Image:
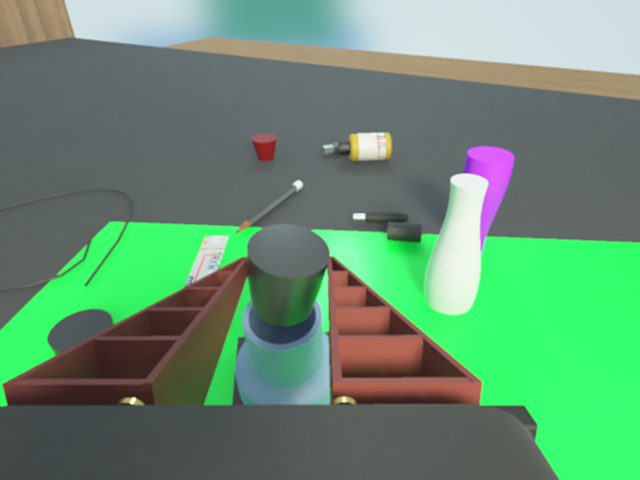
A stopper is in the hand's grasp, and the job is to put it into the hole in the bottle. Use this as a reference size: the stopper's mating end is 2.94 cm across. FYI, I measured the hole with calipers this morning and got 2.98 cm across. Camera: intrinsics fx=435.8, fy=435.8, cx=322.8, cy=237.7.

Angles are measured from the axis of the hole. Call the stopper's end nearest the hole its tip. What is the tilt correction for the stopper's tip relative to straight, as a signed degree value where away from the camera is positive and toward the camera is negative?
+3°
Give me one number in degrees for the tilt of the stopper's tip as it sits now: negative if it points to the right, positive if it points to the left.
+9°
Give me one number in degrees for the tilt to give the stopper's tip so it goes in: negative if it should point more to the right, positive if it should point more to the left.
-9°
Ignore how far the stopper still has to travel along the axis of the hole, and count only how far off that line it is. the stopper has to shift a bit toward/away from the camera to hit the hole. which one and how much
away, 4.2 mm
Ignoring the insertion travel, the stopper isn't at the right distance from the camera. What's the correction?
Move it farther from the camera.
